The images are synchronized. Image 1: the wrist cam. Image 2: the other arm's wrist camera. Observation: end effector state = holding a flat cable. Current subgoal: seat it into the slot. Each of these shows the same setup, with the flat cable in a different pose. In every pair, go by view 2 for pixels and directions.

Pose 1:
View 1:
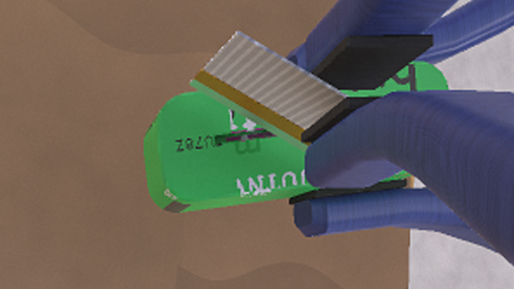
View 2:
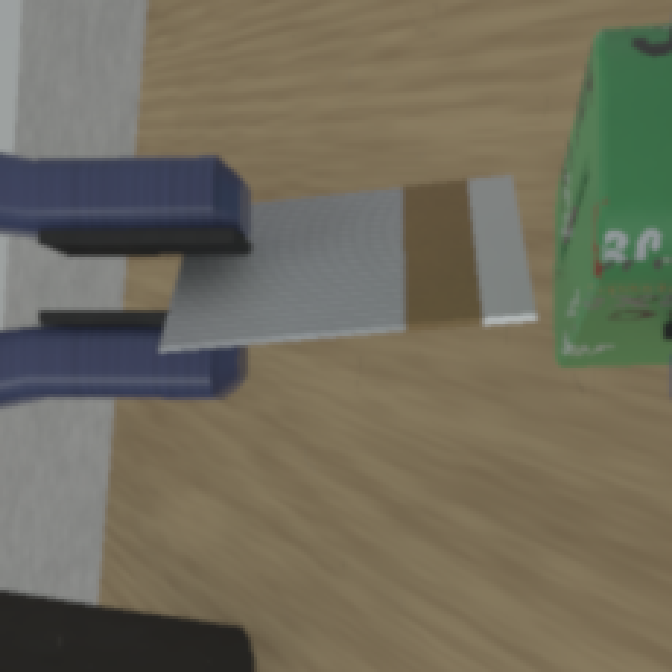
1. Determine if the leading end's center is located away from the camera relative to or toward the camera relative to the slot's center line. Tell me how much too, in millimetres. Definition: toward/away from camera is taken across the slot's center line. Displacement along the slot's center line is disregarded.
away, 6.8 mm

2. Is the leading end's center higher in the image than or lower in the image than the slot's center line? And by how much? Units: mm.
lower, 1.8 mm

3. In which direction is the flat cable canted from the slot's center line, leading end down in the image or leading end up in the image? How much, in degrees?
up, 2.6 deg

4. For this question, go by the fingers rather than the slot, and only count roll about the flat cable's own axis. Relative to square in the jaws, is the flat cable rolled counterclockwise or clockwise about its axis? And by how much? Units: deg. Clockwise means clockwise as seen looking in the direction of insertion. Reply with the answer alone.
clockwise, 29.4 deg

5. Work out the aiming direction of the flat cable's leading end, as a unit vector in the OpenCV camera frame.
[0.98, -0.05, -0.17]

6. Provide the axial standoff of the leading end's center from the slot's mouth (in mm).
3.6 mm

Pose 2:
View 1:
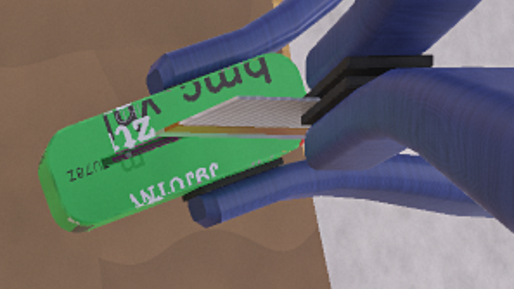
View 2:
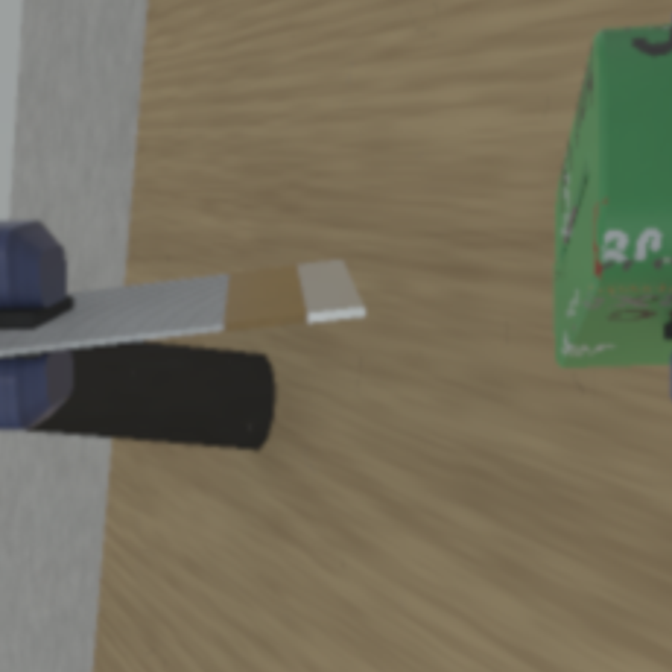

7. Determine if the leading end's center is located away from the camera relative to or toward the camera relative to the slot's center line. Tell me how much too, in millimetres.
toward, 5.0 mm

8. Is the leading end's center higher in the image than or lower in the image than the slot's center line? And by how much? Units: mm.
lower, 4.5 mm

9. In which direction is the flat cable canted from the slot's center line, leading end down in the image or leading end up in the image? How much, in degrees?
up, 3.9 deg

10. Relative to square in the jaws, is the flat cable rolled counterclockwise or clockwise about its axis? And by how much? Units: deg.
counterclockwise, 0.5 deg

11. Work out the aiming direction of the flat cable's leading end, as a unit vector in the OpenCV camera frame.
[0.99, -0.10, -0.08]

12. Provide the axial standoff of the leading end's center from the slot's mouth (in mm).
17.3 mm

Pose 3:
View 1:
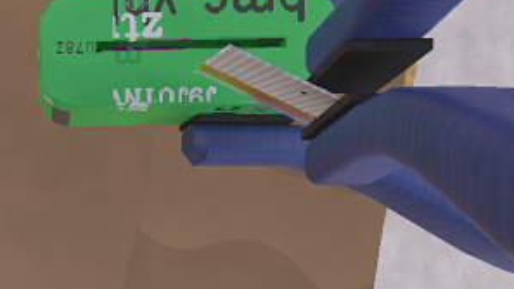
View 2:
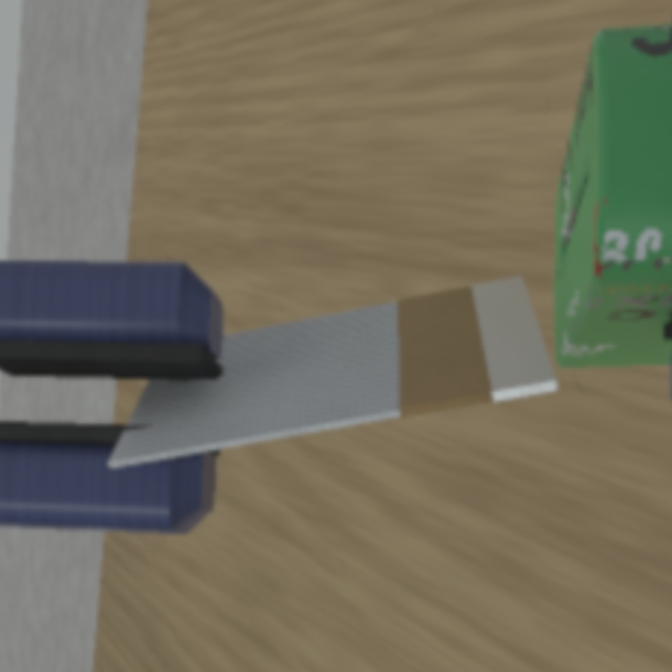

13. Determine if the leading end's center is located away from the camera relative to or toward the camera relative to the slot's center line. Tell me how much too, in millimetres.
toward, 15.2 mm

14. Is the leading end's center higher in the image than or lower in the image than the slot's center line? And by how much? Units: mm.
lower, 8.0 mm

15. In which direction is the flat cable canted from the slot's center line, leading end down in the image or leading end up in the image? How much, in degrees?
up, 8.5 deg

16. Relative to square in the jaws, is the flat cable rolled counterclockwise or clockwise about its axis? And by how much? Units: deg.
clockwise, 25.3 deg

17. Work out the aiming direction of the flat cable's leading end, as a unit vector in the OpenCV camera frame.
[0.97, -0.15, -0.20]

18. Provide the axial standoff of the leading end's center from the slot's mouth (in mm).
3.4 mm
